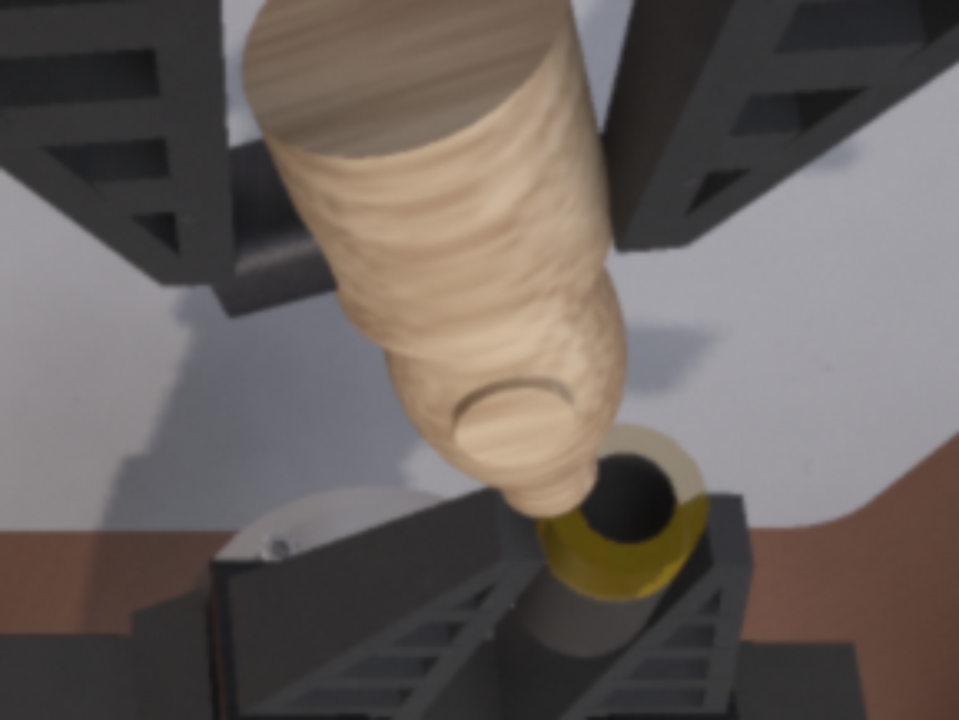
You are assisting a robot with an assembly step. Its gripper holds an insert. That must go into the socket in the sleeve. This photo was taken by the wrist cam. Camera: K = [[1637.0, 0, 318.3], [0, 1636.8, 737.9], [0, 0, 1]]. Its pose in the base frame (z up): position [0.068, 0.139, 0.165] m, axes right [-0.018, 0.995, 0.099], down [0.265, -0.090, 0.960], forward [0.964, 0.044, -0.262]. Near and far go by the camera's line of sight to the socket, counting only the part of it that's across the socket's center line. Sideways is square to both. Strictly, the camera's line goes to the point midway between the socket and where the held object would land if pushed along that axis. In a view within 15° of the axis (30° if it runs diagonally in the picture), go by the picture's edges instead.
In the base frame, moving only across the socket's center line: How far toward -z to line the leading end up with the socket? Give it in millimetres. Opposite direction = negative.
4
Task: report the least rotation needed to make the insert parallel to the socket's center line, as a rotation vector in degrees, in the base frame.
[0, 12, -18]
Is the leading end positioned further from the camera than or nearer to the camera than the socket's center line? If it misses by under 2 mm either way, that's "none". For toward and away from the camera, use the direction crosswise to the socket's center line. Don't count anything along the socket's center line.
nearer
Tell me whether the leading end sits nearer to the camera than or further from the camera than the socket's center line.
nearer
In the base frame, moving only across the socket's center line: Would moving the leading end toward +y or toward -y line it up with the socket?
+y
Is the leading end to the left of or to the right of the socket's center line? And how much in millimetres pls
7 mm left
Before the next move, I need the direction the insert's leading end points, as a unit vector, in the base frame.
[0.93, 0.30, 0.20]
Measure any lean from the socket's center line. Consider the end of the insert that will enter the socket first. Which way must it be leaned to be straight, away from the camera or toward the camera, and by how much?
Away from the camera, 2°
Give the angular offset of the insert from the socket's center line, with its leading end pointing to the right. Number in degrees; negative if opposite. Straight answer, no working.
21
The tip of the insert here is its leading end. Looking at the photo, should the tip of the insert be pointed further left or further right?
It should be pointed further left.
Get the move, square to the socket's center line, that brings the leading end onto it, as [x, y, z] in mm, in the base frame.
[0.0, 10.0, -3.9]
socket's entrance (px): (626, 498)
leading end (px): (548, 476)
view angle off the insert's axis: 35°
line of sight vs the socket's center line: 26°
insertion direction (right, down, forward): [-0.02, 0.26, 0.96]
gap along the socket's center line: 15 mm
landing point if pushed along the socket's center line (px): (522, 547)
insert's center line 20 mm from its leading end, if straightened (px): (593, 354)
